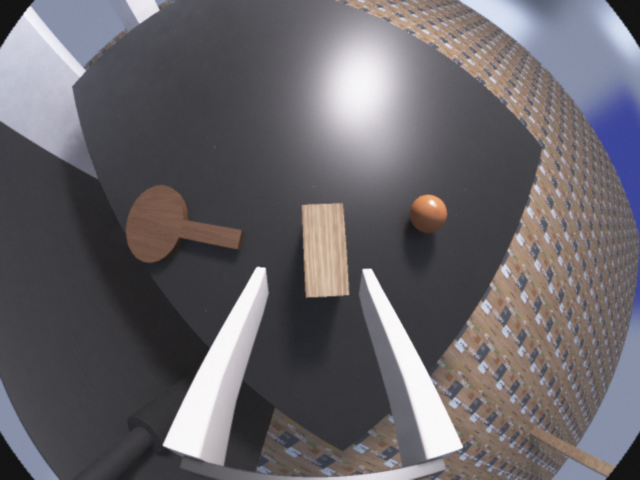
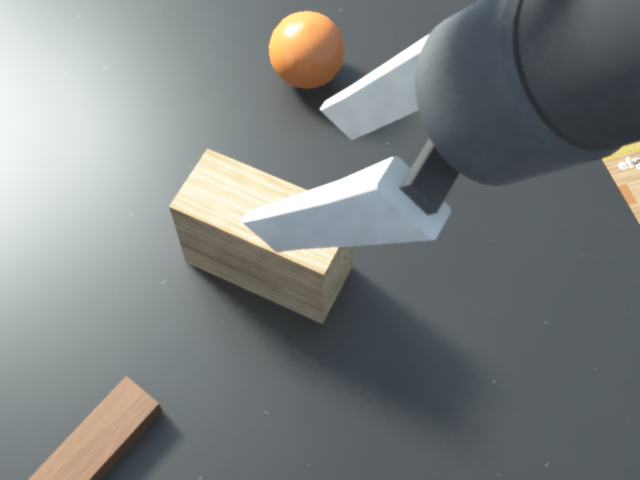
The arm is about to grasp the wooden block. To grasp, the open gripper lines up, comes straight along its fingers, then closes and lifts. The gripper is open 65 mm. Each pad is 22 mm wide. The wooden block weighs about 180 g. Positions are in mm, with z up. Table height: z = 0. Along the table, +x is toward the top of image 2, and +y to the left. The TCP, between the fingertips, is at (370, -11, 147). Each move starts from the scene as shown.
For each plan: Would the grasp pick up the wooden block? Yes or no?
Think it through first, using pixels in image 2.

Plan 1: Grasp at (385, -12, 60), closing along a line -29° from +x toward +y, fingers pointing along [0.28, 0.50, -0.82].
Open fingertips: (276, 279) and (333, 192)
Their height above the table: 60 mm
Way in: clear.
The fingers overlap it by 20 mm from their tips.
Width at the pads: 45 mm
Once gripped, the pads press on it head-on.
Weight: about 180 g
Center of mass: (266, 238)
The pads can hold that.
Answer: Yes

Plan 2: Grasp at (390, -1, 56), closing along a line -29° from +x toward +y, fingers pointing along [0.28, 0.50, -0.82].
Open fingertips: (257, 274) and (314, 188)
Their height above the table: 56 mm
Way in: clear.
The fingers overlap it by 25 mm from their tips.
Width at the pads: 45 mm
Once gripped, the pads press on it head-on.
Weight: about 180 g
Center of mass: (266, 238)
The pads can hold that.
Answer: Yes

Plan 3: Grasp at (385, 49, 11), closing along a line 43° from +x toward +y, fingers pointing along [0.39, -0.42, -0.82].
Open fingertips: (175, 237) and (242, 307)
Their height above the table: 11 mm
Way in: clear.
The fingers overlap it by 22 mm from their tips.
They meet a corner or a slope.
That's too steep for friction to hold.
Answer: No
